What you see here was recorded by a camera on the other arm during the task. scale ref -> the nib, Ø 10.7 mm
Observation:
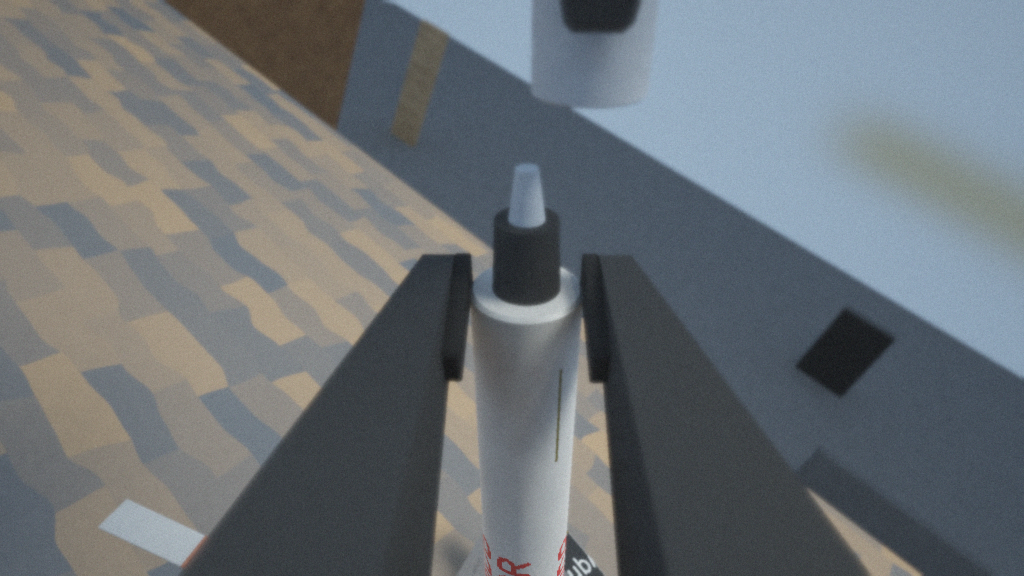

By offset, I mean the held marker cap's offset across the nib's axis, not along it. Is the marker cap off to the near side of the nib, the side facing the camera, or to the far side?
near
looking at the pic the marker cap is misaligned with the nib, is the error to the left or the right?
to the right
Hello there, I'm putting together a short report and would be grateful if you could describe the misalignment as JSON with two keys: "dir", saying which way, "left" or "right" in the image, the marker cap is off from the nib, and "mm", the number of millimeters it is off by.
{"dir": "right", "mm": 8}
